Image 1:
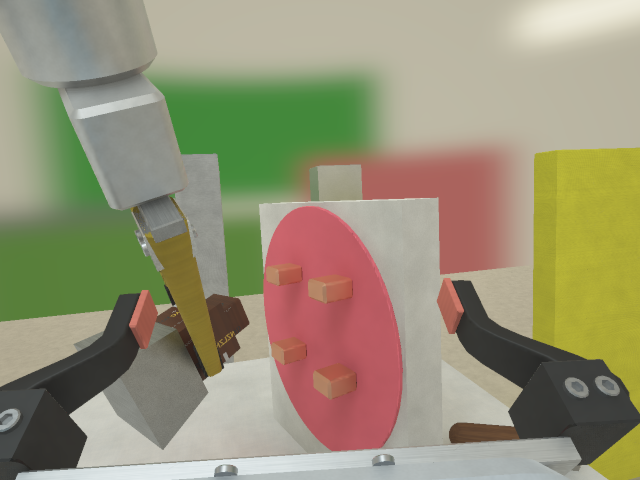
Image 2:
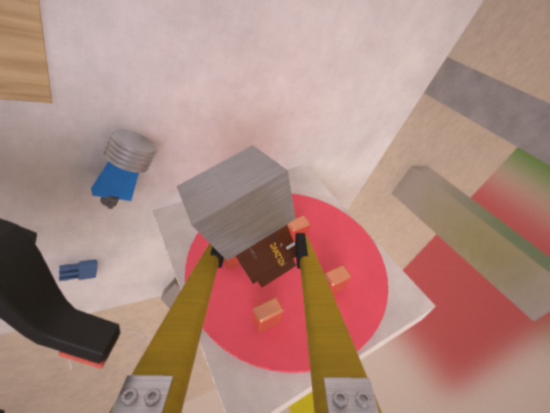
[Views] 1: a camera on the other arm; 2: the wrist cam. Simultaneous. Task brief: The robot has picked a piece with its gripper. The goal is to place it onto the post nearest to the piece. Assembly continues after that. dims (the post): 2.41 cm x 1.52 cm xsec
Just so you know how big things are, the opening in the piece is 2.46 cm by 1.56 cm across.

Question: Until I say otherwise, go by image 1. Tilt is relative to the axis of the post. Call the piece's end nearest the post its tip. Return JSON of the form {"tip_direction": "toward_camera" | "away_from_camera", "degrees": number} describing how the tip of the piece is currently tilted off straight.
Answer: {"tip_direction": "away_from_camera", "degrees": 11}
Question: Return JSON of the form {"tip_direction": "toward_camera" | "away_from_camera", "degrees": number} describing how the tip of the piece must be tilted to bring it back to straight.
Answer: {"tip_direction": "toward_camera", "degrees": 11}
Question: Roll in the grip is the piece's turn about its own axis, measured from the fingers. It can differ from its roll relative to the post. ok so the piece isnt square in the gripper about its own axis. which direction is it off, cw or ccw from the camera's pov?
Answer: ccw
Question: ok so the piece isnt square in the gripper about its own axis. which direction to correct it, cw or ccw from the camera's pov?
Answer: cw
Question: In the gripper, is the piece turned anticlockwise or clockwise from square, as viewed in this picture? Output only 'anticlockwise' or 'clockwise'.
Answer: anticlockwise
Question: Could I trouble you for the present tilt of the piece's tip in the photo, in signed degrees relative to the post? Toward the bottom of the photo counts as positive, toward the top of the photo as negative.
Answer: -24°
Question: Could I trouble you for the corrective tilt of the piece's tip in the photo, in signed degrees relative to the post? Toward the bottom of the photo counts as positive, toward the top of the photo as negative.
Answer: +24°
